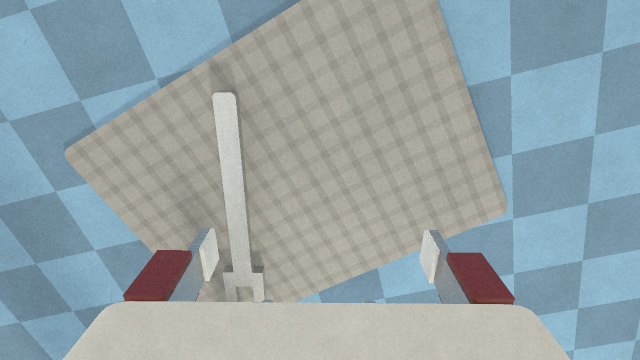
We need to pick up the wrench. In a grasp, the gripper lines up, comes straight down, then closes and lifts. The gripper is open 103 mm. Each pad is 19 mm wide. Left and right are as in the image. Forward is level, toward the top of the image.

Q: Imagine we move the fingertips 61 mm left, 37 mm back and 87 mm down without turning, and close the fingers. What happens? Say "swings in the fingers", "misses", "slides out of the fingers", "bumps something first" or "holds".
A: holds
